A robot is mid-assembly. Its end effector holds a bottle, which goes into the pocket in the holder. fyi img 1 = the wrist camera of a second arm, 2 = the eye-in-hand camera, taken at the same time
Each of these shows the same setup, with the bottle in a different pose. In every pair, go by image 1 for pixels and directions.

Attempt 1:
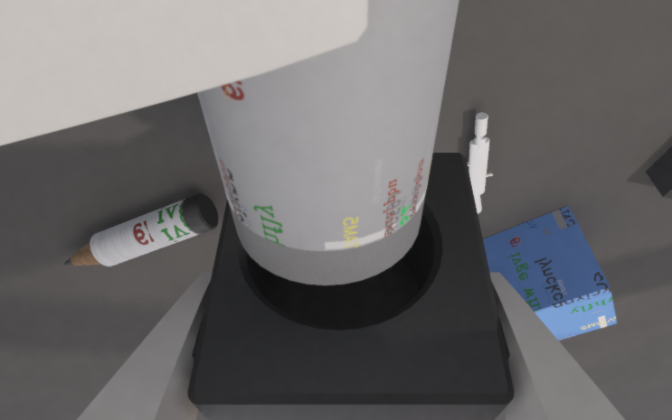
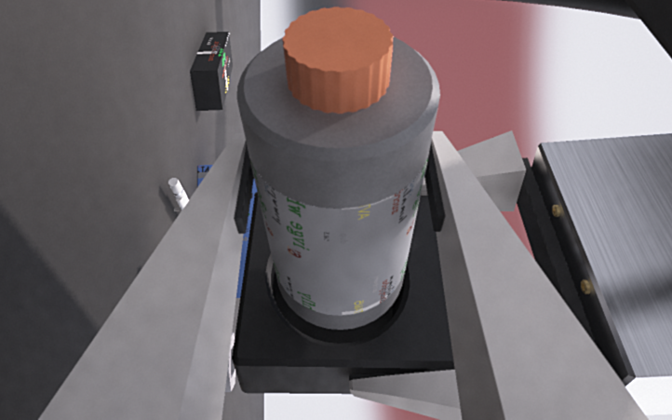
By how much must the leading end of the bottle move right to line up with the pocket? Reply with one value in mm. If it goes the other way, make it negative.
+3
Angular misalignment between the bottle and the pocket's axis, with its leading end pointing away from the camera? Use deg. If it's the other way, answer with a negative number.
-4
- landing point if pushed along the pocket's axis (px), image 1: [330, 238]
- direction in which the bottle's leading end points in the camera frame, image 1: [0.00, 0.62, 0.78]
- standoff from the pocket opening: 10 mm

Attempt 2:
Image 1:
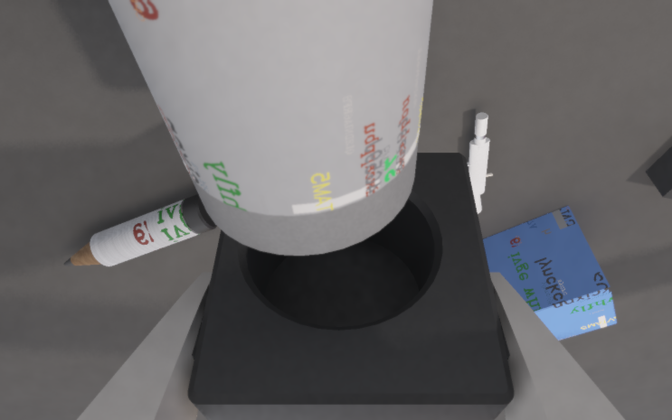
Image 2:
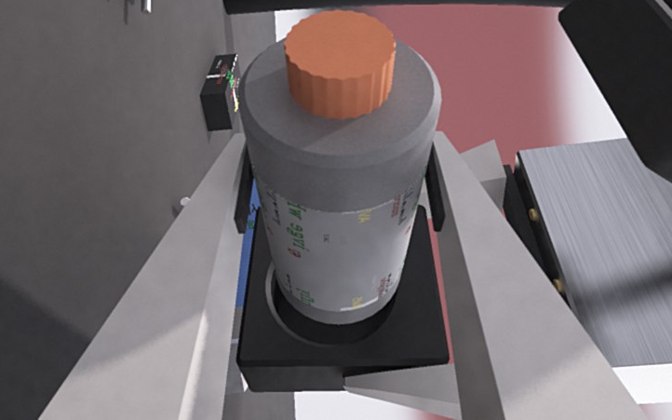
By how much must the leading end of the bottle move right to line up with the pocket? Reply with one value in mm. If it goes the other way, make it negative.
+7
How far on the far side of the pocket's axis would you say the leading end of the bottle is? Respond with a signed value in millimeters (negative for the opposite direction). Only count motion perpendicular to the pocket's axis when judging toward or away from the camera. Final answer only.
-3
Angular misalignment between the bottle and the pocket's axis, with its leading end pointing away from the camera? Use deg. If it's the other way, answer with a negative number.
0
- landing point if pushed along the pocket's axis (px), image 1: [316, 247]
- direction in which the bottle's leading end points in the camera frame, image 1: [0.04, 0.55, 0.83]
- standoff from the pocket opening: 28 mm

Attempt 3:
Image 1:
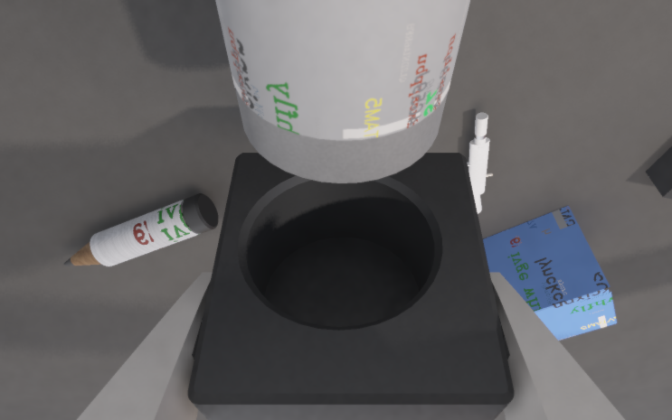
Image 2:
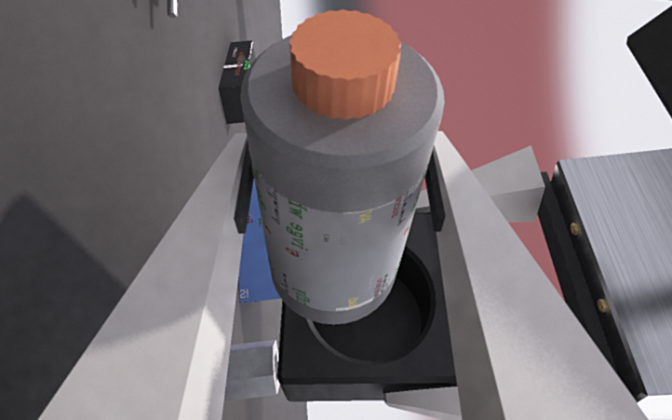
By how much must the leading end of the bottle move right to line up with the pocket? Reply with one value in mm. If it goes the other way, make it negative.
-1
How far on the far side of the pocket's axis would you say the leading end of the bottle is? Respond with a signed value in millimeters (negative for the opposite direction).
+16
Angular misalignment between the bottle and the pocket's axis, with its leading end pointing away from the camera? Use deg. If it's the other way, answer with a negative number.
+2
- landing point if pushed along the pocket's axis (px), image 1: [343, 199]
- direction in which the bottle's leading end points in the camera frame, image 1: [-0.03, 0.53, 0.85]
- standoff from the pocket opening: 31 mm

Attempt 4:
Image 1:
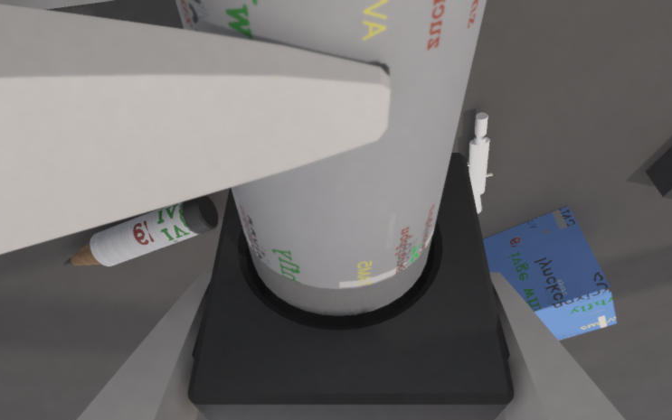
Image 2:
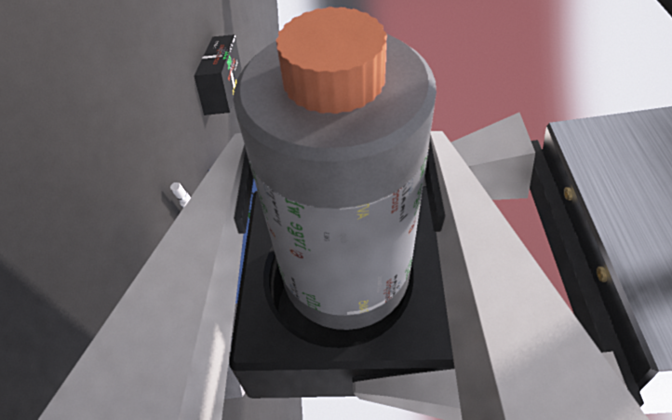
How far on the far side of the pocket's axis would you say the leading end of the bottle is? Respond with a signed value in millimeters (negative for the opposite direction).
-3
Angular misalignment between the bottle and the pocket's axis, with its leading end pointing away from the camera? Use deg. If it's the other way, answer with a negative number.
-1
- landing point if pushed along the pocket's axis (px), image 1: [340, 246]
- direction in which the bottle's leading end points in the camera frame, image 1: [0.00, 0.58, 0.82]
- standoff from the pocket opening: 2 mm

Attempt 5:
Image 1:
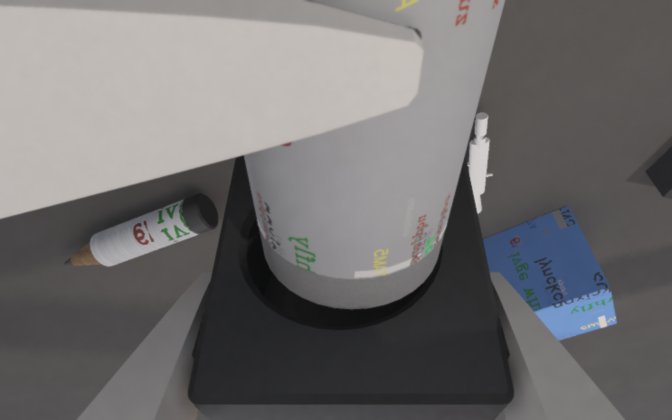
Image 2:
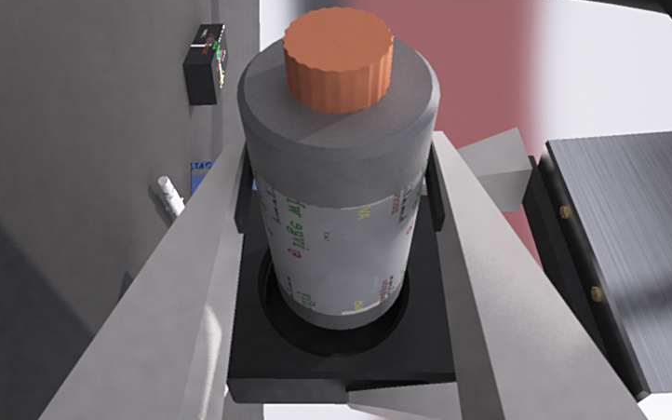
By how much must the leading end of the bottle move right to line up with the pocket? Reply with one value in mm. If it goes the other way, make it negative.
-3
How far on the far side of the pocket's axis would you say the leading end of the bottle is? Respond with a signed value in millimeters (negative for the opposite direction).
-2
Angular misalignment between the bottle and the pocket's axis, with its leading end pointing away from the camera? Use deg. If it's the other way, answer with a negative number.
-4
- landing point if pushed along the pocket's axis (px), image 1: [351, 244]
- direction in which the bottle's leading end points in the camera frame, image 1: [-0.02, 0.62, 0.79]
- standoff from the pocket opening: 2 mm
